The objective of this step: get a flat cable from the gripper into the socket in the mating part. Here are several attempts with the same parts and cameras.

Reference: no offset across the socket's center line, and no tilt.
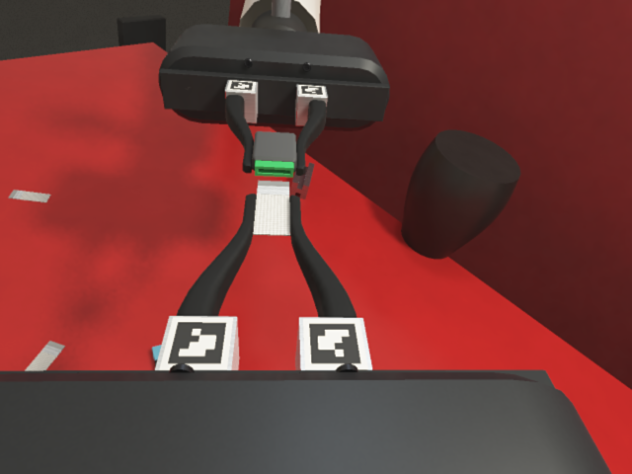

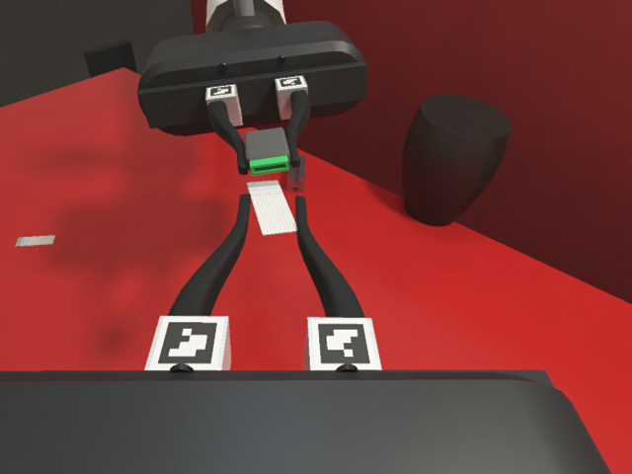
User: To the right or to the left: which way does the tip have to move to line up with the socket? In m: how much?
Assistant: Right, 0.0041 m
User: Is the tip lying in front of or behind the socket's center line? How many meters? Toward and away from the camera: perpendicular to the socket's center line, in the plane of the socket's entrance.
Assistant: Behind, 0.0001 m
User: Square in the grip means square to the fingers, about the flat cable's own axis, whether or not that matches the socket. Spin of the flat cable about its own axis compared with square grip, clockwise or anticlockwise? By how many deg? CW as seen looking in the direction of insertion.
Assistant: Anticlockwise, 0.1°
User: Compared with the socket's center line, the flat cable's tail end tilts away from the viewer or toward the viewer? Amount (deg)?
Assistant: Away, 0.4°
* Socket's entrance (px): (269, 168)

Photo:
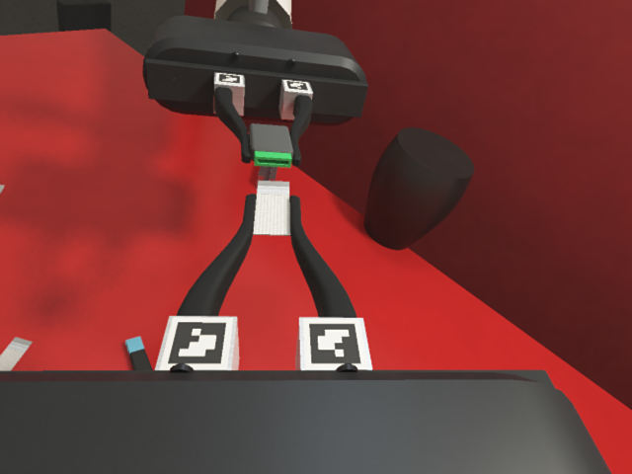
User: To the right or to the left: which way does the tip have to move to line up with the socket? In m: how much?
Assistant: Right, 0.0010 m
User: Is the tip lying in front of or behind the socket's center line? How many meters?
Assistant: In front, 0.0023 m
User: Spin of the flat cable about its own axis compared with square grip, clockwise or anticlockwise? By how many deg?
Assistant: 0.0°
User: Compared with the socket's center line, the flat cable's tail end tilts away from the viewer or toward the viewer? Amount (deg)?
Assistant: Toward, 1.4°
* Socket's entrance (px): (273, 162)
